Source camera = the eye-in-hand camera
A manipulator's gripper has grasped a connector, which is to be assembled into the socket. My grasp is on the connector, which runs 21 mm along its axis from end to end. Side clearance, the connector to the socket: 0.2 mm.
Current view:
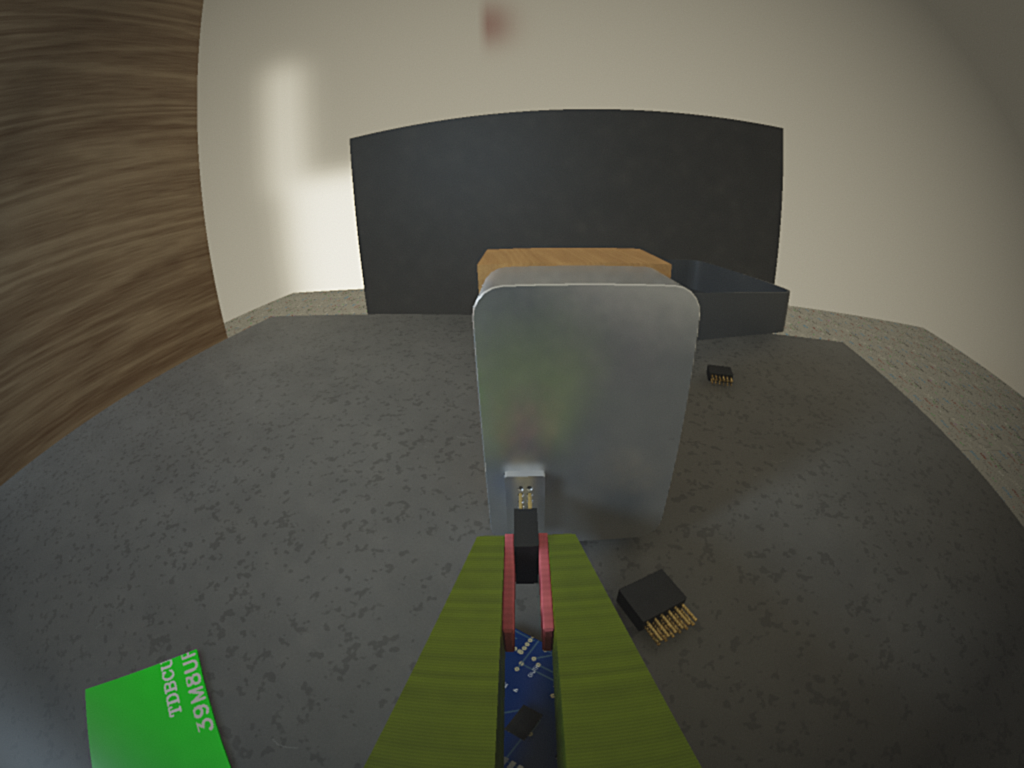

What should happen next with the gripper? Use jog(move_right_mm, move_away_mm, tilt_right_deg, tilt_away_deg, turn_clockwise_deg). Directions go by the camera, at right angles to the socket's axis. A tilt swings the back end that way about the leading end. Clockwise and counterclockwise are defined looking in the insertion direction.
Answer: jog(0.0, -0.2, -1, 0, 0)
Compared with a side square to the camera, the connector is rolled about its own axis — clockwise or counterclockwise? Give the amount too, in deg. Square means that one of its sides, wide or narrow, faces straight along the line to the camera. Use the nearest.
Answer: 0 degrees
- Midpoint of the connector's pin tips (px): (525, 510)
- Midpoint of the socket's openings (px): (525, 504)
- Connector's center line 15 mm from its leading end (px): (526, 548)
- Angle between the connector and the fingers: 0 degrees
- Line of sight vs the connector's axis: 44 degrees
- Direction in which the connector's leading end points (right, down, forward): [0.01, -0.44, 0.90]
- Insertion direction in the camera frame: [0.02, -0.44, 0.90]
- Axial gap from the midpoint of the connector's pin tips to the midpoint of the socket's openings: 2.4 mm
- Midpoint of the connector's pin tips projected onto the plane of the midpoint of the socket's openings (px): (525, 504)
